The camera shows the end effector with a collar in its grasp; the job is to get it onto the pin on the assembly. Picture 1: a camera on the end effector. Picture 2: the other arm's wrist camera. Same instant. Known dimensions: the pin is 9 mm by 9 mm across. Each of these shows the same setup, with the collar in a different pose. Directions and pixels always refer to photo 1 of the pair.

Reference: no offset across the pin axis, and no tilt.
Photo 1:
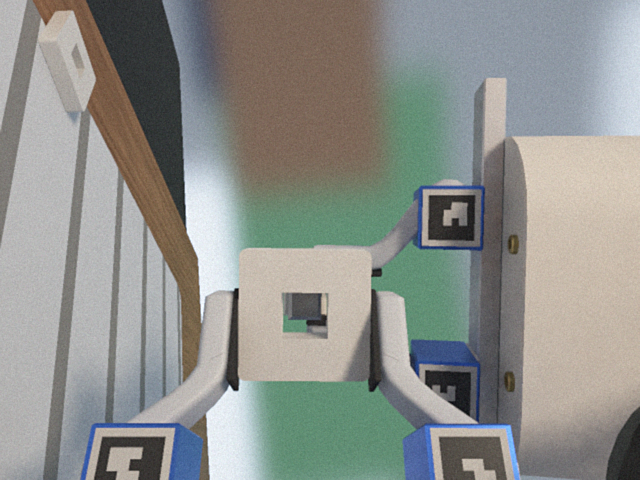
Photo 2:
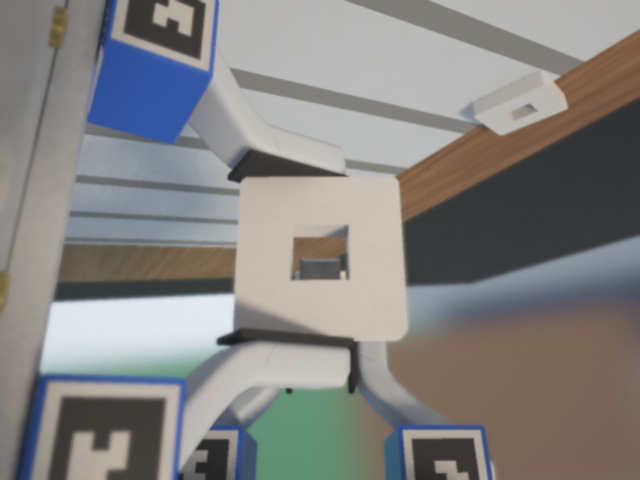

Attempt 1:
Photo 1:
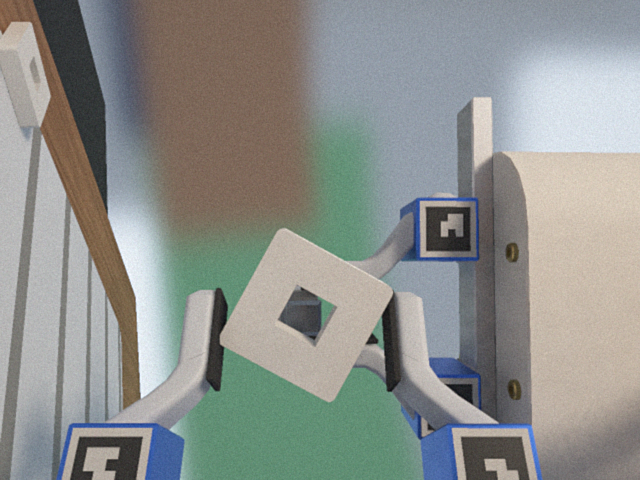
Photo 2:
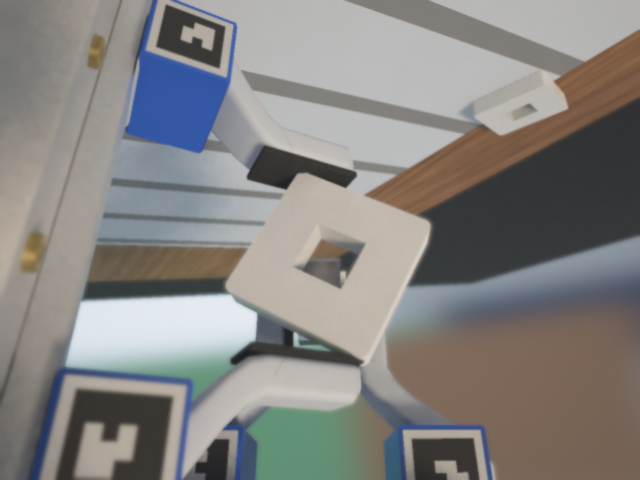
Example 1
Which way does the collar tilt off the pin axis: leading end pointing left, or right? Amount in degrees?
8° right

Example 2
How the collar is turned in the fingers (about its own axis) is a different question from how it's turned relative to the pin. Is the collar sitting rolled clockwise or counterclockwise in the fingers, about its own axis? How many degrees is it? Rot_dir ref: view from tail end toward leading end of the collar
28° clockwise

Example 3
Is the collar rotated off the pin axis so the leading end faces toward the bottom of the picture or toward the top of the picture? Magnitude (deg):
5° up

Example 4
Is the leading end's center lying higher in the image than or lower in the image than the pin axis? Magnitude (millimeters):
2.4 mm higher

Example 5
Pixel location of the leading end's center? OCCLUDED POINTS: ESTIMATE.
x=306, y=310

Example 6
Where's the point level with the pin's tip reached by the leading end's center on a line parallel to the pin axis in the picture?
x=303, y=309

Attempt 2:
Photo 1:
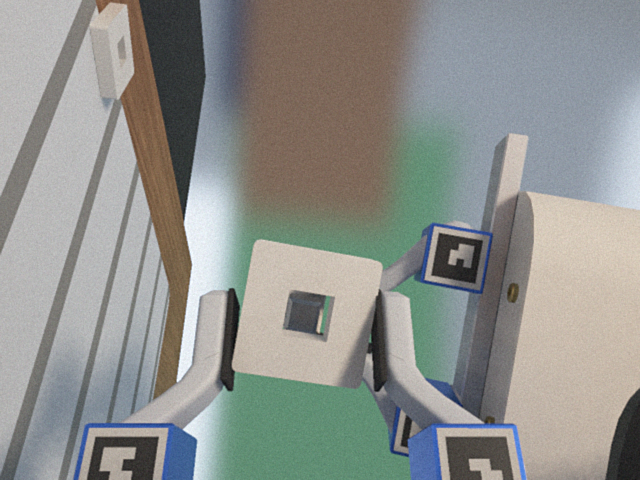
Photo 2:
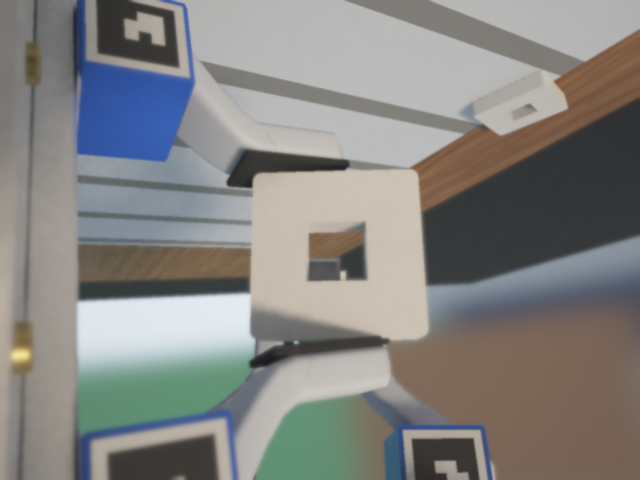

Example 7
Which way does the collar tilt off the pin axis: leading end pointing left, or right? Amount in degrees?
4° left

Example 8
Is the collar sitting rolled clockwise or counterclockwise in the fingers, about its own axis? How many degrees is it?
10° clockwise

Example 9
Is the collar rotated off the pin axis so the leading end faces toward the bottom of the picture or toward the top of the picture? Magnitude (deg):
3° up

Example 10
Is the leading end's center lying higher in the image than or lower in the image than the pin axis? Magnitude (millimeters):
3.2 mm higher

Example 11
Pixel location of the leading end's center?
x=305, y=310

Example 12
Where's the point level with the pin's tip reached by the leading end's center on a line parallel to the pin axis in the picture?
x=305, y=305
